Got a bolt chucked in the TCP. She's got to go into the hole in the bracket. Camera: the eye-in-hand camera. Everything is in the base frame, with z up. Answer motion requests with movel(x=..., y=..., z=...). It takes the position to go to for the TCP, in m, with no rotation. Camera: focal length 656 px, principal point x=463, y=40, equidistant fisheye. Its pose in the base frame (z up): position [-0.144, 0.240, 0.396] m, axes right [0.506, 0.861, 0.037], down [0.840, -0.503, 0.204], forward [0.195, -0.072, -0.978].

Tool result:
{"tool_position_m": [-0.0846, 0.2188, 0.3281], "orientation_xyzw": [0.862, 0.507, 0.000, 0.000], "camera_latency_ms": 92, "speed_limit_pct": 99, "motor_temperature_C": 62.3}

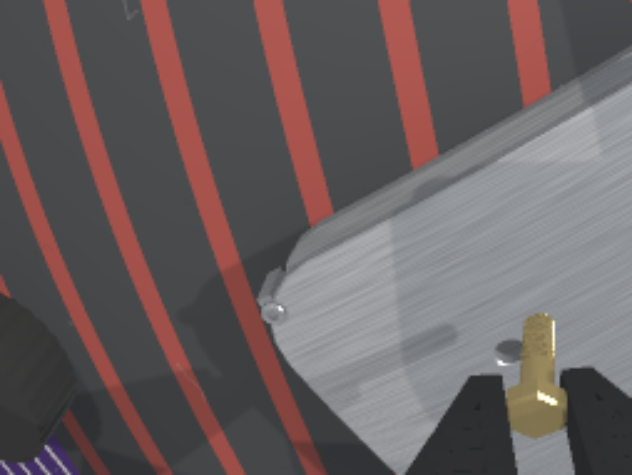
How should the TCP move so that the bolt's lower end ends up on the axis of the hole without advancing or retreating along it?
movel(x=-0.0744, y=0.2093, z=0.3281)
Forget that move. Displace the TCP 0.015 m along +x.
movel(x=-0.0696, y=0.2188, z=0.3281)
